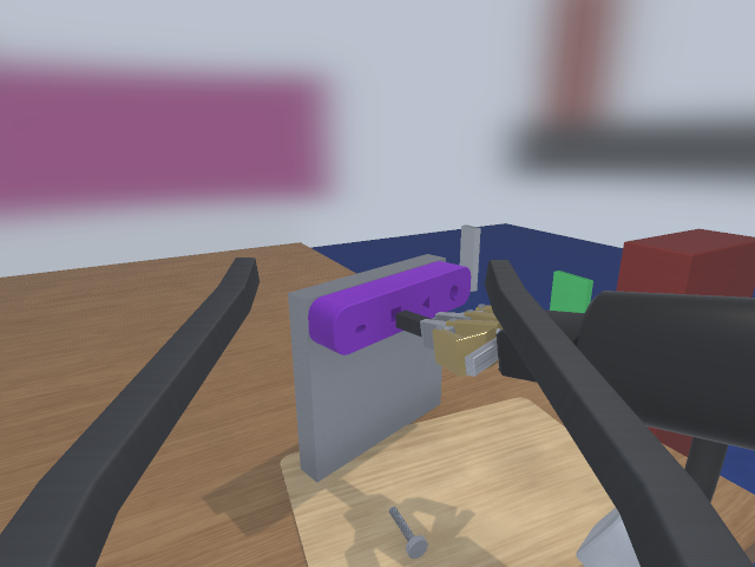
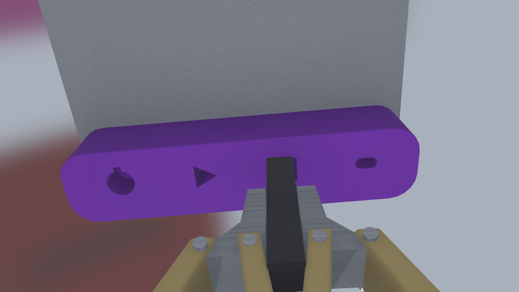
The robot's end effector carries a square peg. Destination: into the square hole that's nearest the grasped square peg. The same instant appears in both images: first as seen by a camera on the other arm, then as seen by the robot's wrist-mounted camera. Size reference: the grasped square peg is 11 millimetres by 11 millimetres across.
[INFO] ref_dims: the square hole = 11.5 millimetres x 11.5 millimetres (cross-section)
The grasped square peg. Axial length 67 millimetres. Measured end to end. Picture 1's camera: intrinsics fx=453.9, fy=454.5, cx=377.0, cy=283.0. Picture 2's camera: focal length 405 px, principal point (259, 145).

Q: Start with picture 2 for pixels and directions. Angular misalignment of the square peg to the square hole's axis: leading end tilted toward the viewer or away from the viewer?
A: away
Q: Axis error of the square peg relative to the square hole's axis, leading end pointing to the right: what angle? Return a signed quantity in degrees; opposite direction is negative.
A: 2
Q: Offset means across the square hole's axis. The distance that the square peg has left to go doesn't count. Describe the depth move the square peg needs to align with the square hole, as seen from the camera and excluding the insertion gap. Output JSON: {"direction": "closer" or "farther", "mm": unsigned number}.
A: {"direction": "farther", "mm": 2.7}
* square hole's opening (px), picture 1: (396, 315)
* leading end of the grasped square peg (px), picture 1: (400, 318)
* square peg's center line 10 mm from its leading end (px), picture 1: (411, 322)
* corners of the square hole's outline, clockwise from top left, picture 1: (390, 309), (401, 305), (401, 320), (390, 324)
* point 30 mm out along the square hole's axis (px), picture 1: (427, 325)
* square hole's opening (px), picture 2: (284, 169)
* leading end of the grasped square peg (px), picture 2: (279, 168)
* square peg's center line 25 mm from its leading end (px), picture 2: (281, 199)
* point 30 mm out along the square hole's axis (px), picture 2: (290, 208)
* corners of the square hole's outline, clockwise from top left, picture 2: (270, 159), (296, 157), (297, 180), (272, 182)
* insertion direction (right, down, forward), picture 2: [-0.03, -0.44, 0.90]
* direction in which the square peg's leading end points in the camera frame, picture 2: [0.02, -0.41, 0.91]
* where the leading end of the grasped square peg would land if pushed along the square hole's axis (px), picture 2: (279, 165)
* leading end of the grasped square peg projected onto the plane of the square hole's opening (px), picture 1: (397, 317)
